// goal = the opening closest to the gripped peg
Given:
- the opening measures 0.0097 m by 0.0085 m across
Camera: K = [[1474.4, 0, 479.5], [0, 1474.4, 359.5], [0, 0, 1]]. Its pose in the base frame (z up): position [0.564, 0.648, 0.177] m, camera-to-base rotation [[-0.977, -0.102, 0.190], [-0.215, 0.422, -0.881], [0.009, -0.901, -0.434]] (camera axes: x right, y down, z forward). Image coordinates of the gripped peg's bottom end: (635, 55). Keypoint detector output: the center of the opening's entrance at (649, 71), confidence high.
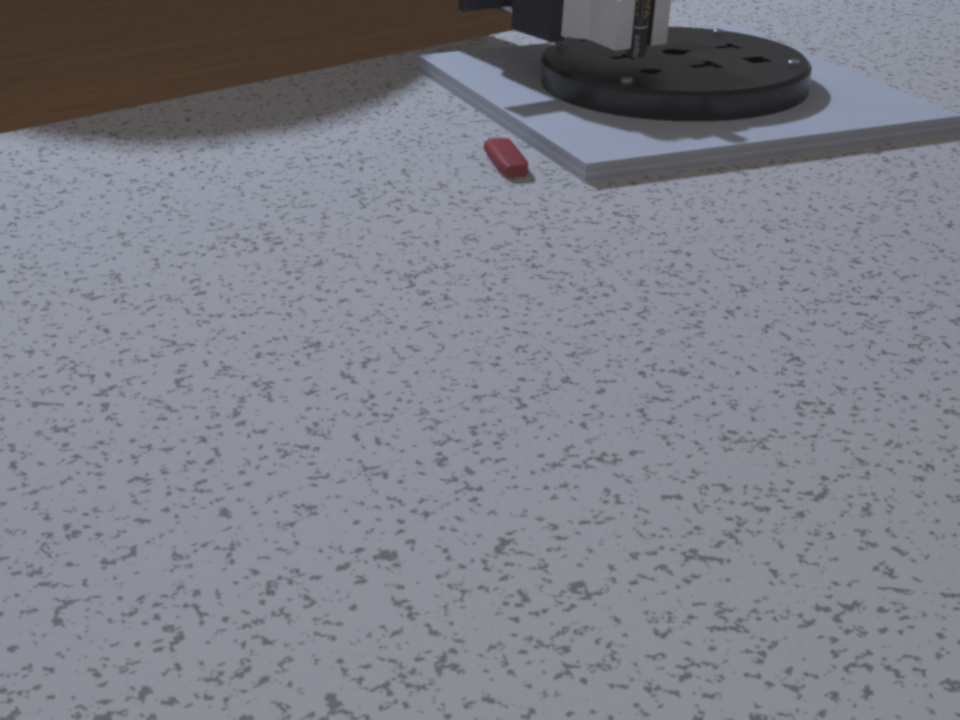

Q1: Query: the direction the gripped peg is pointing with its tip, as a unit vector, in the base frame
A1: [0.05, -0.05, -1.00]
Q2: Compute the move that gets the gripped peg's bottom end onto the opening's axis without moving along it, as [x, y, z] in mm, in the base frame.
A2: [-5.9, -5.0, 0.0]
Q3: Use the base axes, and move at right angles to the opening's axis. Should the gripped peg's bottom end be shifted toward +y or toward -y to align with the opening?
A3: -y
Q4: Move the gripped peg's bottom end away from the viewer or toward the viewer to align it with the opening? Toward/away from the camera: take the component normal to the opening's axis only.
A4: away
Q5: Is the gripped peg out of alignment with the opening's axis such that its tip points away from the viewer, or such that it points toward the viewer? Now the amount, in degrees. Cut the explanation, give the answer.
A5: away, 3°
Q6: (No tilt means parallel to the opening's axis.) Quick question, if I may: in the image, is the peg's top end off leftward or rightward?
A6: It is off 3° rightward.
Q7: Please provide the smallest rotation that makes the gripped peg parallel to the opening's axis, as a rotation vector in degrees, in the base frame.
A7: [3, 3, 0]
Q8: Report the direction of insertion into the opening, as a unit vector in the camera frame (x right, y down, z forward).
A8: [-0.01, 0.90, 0.43]
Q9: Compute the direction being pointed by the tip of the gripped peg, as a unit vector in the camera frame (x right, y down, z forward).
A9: [-0.05, 0.87, 0.49]
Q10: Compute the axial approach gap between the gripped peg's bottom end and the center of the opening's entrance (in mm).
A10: 7 mm
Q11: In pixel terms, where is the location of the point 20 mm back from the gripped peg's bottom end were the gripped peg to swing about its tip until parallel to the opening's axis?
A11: (637, 6)
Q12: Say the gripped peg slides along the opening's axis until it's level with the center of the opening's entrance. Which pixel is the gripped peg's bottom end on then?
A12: (634, 73)
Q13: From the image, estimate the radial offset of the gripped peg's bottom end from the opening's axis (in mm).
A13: 8 mm
